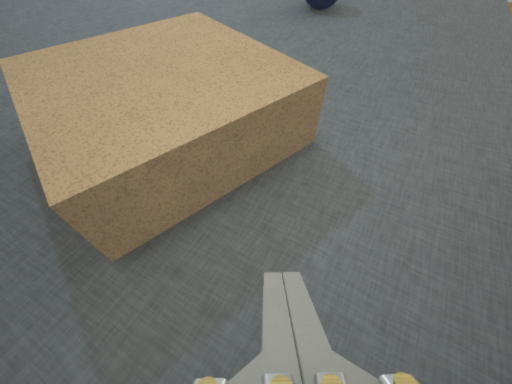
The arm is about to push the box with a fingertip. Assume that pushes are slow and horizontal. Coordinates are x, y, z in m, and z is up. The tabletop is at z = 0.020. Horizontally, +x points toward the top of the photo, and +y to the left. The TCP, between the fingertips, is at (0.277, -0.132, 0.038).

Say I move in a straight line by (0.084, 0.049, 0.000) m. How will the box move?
It slides along with almost no turn.

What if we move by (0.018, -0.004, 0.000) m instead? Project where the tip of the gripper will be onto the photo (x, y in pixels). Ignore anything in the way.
(288, 243)
